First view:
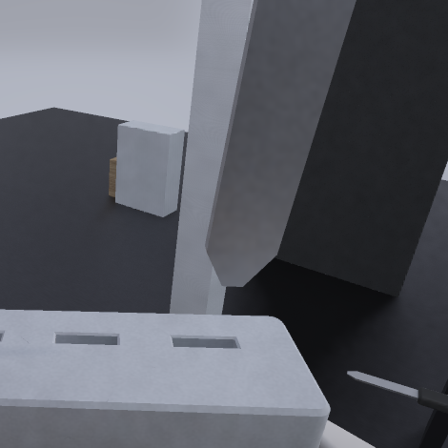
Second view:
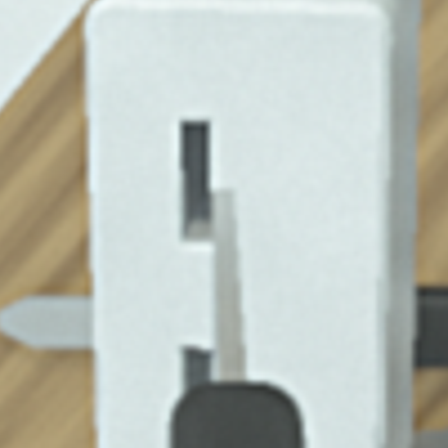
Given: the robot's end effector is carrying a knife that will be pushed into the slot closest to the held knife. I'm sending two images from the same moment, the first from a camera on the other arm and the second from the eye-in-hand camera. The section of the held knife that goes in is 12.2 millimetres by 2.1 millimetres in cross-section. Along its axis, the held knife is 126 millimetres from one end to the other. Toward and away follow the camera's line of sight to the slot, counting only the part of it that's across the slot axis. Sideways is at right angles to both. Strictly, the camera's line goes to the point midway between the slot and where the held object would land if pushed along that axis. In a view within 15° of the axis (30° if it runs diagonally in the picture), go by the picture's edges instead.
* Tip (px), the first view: (231, 284)
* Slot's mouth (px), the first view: (204, 341)
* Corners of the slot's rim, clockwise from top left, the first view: (171, 336), (234, 337), (238, 347), (173, 345)
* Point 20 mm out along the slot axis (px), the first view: (216, 258)
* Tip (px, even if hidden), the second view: (221, 224)
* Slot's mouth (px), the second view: (195, 184)
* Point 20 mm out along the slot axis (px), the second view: (161, 251)
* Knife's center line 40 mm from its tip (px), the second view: (230, 387)
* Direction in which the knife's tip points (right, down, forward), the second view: [0.02, -0.32, 0.95]
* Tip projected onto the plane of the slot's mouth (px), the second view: (246, 167)
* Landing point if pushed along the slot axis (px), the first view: (219, 357)
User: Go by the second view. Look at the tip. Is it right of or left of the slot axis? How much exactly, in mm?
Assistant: Right, 4 mm
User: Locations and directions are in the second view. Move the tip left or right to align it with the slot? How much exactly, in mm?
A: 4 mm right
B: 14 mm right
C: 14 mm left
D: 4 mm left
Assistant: D
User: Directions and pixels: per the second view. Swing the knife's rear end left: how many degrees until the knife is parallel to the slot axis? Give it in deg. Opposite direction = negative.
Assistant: 8
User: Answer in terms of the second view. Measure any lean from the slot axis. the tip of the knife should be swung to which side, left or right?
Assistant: right
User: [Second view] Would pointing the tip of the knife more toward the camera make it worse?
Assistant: No
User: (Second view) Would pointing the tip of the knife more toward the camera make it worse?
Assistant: No
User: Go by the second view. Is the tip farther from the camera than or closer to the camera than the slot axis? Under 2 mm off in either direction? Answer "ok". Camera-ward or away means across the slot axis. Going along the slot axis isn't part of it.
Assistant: Closer
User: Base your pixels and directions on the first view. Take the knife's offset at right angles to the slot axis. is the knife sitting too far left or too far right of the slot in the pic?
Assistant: too far right
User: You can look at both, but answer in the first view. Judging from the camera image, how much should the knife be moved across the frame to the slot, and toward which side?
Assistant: 3 mm toward the left
